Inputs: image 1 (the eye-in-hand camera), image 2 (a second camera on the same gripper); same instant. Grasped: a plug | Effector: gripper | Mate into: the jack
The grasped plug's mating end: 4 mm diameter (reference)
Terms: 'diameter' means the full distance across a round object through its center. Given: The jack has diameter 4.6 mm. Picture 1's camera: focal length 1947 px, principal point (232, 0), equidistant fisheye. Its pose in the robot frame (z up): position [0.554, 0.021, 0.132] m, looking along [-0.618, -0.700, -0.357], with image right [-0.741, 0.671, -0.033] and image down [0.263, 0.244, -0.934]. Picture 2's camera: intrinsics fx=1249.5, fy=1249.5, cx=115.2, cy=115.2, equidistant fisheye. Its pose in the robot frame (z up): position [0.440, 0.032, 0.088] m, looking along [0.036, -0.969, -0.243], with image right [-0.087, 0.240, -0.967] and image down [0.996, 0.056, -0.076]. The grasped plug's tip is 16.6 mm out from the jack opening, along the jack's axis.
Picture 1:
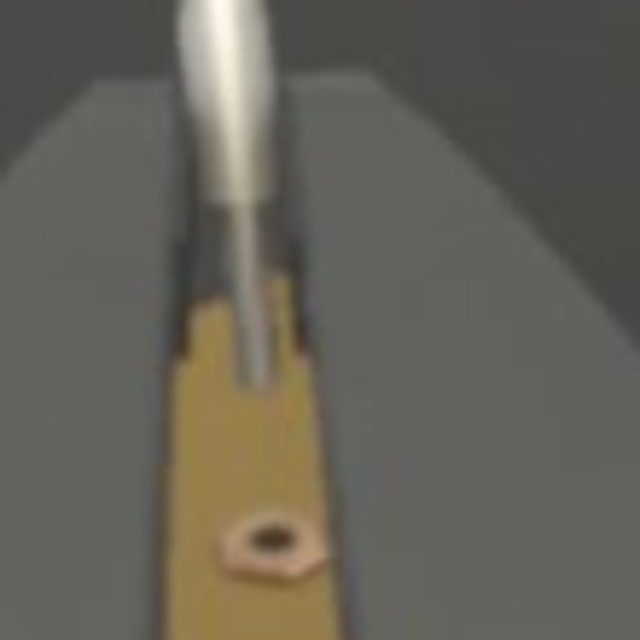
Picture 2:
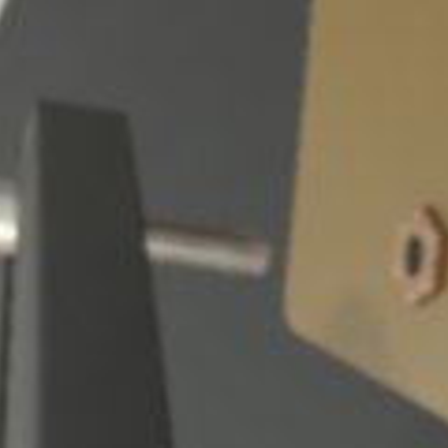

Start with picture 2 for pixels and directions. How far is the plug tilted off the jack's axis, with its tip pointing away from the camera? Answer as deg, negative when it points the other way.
-10
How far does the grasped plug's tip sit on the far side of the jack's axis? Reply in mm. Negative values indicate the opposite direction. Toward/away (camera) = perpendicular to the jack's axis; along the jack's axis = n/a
0.4
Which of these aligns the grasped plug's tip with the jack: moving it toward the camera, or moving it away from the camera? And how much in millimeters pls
0.4 mm toward
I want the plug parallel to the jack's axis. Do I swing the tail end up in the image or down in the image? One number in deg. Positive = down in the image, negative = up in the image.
5
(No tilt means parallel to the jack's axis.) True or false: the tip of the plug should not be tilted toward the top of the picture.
False
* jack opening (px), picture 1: (273, 539)
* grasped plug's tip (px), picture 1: (260, 389)
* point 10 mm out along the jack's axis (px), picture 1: (270, 450)
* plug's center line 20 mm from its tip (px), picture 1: (238, 169)
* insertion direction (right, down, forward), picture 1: [0.03, 0.93, 0.36]
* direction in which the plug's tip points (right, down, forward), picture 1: [0.10, 0.98, 0.18]
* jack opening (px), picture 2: (414, 256)
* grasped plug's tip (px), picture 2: (269, 255)
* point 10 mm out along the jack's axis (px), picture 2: (329, 252)
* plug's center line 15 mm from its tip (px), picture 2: (124, 235)
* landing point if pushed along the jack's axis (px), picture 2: (412, 261)
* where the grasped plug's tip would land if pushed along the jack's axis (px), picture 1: (265, 541)
